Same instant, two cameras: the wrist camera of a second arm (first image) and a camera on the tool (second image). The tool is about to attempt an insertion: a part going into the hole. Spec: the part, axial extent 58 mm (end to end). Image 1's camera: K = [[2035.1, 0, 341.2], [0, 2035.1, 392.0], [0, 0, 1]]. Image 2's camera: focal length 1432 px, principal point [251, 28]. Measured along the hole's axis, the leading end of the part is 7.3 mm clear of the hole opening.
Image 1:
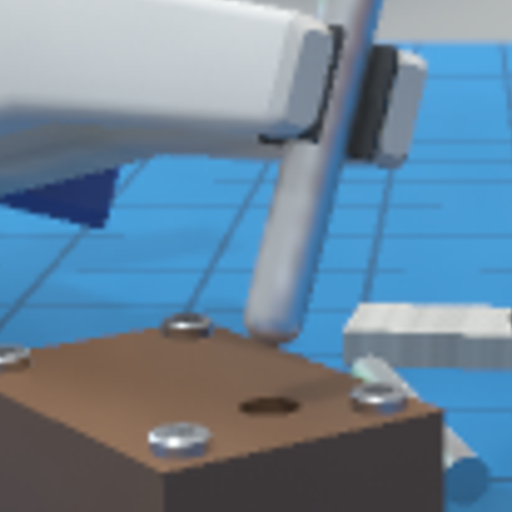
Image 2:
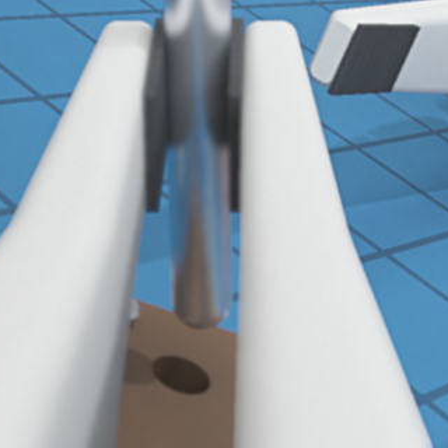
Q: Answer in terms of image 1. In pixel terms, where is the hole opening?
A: [269, 406]

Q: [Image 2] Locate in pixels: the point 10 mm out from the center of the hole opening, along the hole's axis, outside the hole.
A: [208, 304]

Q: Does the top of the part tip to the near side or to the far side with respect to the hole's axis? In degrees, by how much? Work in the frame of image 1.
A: far side, 13 deg

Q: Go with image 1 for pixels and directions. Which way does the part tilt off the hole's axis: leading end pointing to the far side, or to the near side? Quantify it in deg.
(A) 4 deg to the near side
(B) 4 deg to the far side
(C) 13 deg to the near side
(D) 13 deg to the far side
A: C

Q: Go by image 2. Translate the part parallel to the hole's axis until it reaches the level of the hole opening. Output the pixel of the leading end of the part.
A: [182, 375]

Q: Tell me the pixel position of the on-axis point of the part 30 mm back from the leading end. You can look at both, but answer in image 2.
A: [198, 87]

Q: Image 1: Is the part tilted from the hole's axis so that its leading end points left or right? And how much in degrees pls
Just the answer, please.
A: left, 15 deg

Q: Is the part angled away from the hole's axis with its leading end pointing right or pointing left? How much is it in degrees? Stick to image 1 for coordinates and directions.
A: left, 15 deg

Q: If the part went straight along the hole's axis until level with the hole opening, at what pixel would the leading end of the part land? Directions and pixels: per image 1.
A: [268, 407]

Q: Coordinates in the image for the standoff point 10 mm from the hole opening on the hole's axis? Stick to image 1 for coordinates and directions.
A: [267, 322]

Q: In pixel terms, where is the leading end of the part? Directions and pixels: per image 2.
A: [202, 324]

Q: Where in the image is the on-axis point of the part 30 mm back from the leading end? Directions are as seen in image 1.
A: [330, 88]

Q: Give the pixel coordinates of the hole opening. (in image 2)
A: [181, 374]

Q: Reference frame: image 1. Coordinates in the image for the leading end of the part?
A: [267, 345]

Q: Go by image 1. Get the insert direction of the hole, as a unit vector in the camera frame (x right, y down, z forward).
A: [0.01, 0.96, 0.28]
